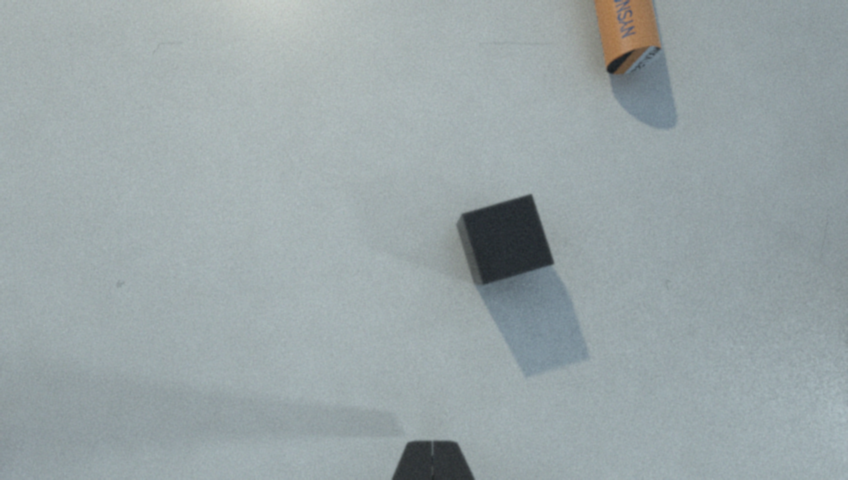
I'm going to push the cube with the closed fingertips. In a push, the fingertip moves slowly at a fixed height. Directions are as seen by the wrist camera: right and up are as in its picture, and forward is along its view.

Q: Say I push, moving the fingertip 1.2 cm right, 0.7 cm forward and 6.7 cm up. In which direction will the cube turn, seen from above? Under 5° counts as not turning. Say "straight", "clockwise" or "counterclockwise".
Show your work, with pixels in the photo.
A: The push goes from (432, 448) to (472, 216).
In the photo, it goes mostly up.
The center of mass is at (500, 242).
The push's line passes left of the center of mass.
Pushing up, left of the center of mass, turns it clockwise.
Answer: clockwise
